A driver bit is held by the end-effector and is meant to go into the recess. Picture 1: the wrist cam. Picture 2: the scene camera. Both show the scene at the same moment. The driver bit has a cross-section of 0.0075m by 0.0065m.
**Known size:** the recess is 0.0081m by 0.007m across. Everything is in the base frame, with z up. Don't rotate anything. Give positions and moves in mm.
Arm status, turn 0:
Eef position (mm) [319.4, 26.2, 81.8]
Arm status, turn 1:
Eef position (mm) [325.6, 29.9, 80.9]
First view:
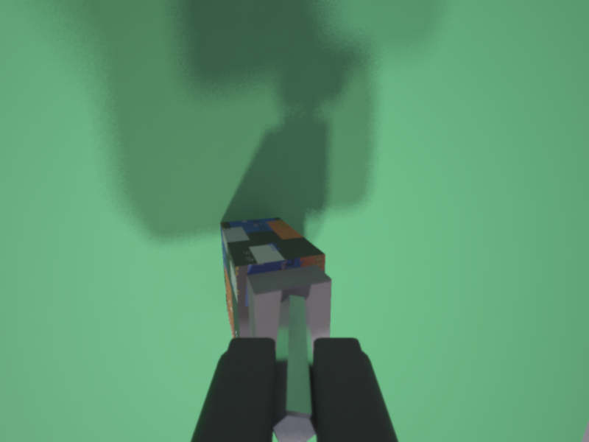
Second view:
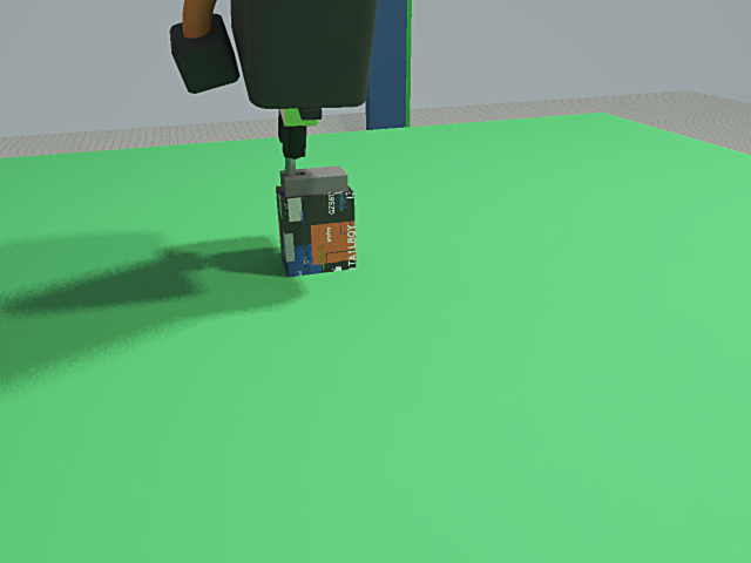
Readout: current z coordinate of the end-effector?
80.9
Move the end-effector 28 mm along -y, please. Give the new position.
[325.6, 1.9, 80.9]
